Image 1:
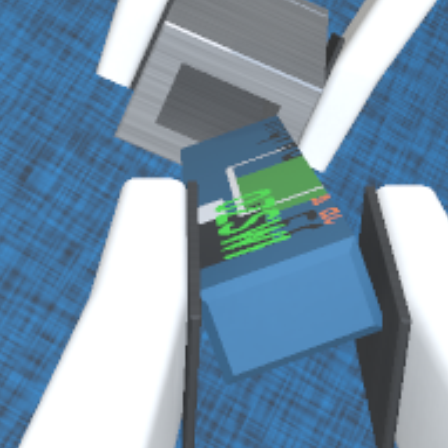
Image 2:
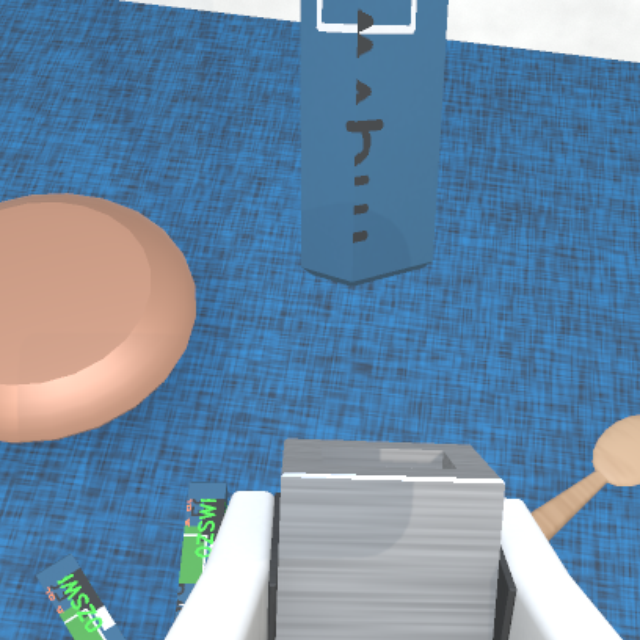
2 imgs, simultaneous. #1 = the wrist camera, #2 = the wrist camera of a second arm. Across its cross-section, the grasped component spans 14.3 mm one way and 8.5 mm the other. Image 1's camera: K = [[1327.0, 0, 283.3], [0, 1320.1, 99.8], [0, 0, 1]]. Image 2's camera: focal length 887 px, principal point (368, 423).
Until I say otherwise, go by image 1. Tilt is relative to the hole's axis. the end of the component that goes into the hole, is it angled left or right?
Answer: left
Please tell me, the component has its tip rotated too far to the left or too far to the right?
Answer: Too far to the left.
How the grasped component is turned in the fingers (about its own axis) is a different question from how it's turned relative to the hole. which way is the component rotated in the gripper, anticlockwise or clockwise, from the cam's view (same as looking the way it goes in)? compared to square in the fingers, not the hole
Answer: anticlockwise
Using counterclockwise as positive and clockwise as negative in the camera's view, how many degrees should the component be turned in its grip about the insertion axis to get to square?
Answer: -22°
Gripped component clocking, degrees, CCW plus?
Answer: +22°
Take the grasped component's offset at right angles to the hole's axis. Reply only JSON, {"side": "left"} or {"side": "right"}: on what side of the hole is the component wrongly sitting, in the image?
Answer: {"side": "right"}
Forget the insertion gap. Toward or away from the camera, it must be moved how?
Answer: Away from the camera
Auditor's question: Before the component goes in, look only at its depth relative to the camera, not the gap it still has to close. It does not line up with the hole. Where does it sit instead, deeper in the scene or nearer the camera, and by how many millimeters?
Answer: Nearer the camera, 3.2 mm
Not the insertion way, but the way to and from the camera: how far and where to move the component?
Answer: 3.2 mm farther from the camera
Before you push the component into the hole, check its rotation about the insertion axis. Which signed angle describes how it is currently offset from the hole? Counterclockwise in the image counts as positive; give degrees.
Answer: +43°
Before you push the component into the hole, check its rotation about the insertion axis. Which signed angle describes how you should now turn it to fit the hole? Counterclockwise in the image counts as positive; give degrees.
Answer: -43°
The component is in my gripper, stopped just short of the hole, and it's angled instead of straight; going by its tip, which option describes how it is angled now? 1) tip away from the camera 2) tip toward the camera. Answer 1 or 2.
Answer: 1
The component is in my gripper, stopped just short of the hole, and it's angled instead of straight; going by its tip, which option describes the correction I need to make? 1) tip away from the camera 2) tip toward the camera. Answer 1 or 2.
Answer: 2
